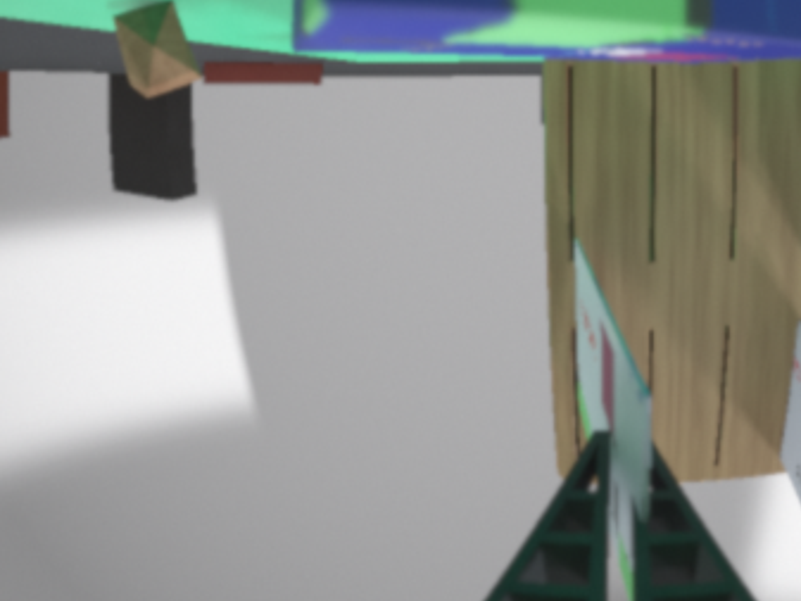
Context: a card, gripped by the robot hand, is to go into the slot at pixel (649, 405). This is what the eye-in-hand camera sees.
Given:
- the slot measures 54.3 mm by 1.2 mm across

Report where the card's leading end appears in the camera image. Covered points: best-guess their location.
(578, 328)

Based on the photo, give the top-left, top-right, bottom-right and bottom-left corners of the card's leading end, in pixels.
(575, 243), (578, 243), (582, 402), (579, 402)

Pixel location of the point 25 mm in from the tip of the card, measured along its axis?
(589, 367)

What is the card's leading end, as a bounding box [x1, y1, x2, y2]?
[575, 243, 582, 402]

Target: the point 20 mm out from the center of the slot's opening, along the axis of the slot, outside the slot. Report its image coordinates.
(653, 443)

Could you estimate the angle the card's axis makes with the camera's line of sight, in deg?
24 degrees

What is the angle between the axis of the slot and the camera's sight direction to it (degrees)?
34 degrees

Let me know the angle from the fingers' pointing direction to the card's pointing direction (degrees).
11 degrees

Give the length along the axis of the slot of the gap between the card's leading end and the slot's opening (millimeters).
1 mm

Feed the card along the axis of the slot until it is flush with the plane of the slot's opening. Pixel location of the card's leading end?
(578, 326)

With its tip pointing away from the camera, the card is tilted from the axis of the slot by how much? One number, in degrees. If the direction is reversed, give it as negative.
2

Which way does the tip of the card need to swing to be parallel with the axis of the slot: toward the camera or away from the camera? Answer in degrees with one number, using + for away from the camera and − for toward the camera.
-2

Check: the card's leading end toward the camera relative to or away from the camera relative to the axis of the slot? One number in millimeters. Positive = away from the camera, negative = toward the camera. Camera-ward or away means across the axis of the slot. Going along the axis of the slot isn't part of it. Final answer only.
-28

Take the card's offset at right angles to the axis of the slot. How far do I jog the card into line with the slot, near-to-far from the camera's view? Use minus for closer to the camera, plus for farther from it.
+28 mm

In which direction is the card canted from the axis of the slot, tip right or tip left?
left

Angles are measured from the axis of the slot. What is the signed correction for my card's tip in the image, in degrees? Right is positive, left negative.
10°
